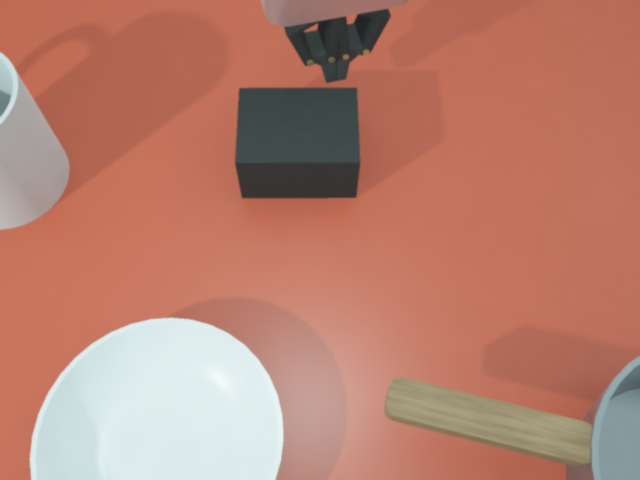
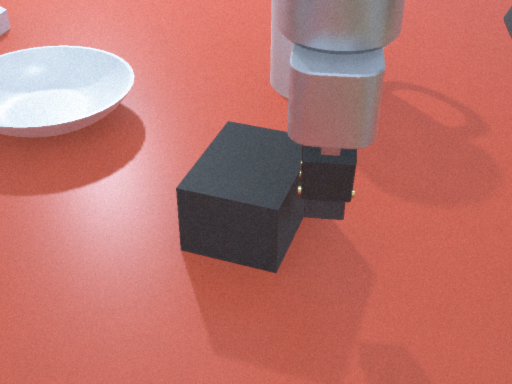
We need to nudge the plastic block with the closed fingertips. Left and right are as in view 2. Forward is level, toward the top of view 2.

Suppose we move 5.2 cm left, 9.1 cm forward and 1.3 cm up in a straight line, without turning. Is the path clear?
No
